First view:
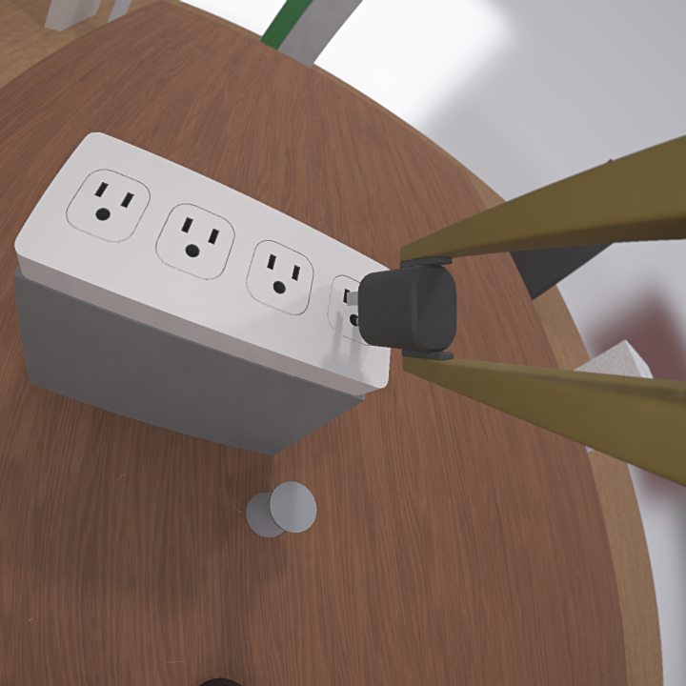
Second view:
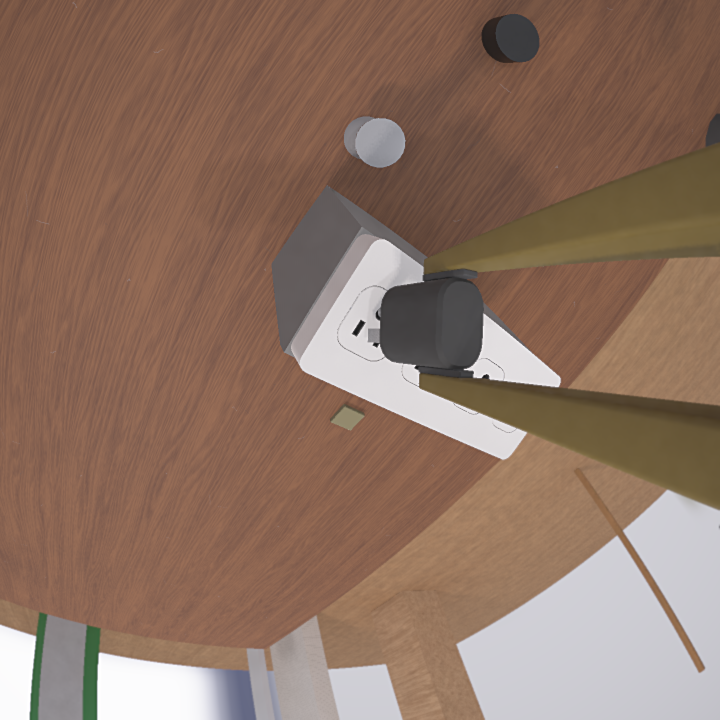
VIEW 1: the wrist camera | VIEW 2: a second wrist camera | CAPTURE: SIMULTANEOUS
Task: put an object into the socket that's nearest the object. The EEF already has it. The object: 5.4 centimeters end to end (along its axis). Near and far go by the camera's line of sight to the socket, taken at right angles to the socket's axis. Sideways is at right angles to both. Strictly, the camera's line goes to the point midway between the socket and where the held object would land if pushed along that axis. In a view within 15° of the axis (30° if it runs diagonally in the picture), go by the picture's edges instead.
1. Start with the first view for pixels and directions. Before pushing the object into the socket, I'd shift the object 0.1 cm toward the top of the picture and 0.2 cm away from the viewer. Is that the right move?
No. Tilt the object's tail end 15° toward the top of the picture and 15° away from the viewer, pivoting on its tip. Turn it 23° clockwise, as seen from its tail end. Then make that move, and guide it straight in.
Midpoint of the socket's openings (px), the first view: (355, 309)
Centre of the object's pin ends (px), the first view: (359, 309)
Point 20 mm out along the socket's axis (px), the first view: (382, 294)
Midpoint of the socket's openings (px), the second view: (374, 324)
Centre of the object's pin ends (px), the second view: (381, 325)
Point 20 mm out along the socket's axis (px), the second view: (393, 339)
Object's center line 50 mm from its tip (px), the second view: (456, 323)
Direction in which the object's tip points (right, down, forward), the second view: [-0.51, -0.06, 0.86]
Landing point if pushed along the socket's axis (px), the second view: (377, 322)
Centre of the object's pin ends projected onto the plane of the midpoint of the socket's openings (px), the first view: (354, 312)
